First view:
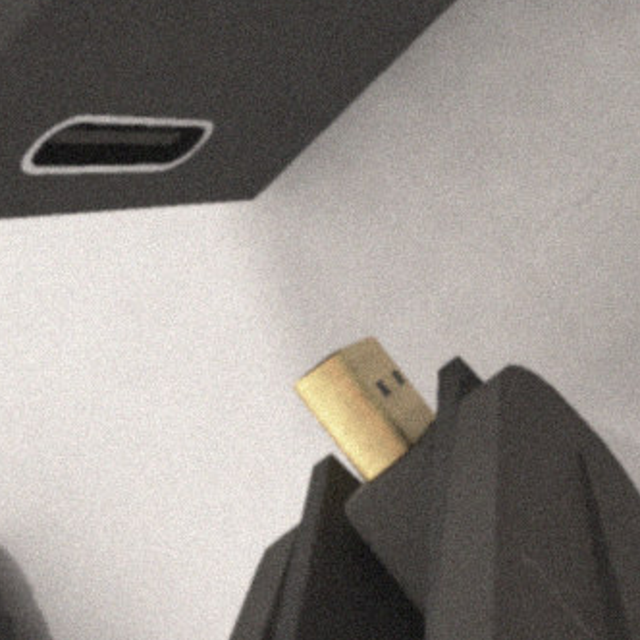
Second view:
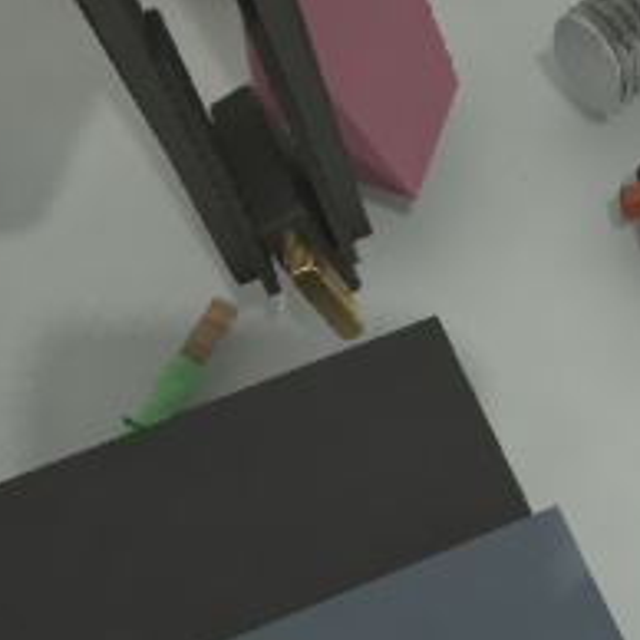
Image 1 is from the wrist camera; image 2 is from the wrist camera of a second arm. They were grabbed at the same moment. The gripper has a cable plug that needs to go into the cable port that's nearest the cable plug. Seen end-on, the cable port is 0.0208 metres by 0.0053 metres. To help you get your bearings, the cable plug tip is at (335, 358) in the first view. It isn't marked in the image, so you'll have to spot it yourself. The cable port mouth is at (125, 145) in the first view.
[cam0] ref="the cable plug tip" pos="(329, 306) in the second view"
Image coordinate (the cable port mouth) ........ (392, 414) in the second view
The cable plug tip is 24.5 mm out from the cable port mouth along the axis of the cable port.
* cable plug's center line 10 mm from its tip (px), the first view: (411, 455)
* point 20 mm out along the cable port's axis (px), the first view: (267, 334)
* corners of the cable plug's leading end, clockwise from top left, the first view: (285, 389), (335, 349), (376, 333), (335, 365)
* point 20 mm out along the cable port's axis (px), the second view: (344, 311)
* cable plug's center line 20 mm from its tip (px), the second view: (293, 218)
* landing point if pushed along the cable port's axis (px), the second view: (386, 430)
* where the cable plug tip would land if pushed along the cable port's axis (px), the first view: (165, 133)

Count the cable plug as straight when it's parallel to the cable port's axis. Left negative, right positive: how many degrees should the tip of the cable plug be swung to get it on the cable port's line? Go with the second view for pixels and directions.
2°

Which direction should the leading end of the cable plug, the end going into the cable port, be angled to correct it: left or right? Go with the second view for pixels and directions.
right

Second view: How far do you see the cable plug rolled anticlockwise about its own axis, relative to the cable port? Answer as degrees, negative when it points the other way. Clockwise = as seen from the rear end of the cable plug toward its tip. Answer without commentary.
-16

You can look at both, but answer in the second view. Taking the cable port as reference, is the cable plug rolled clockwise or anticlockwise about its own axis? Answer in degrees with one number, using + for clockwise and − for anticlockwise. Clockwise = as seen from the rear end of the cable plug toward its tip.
16

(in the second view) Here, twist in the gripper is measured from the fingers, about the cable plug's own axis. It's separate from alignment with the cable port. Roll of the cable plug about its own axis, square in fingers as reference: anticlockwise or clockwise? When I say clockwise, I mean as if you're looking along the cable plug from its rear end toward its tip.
clockwise

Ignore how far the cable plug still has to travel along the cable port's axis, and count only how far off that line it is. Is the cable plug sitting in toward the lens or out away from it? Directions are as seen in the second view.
out

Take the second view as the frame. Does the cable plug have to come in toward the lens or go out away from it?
in

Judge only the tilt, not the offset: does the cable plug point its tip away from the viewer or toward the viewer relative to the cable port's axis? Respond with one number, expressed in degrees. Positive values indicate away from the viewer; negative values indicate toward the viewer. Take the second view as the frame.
-6

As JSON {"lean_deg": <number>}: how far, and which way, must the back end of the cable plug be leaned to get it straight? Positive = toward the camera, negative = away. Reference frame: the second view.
{"lean_deg": 6}

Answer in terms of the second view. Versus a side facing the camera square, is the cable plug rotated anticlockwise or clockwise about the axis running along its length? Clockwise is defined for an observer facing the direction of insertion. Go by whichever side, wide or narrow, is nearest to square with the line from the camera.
clockwise
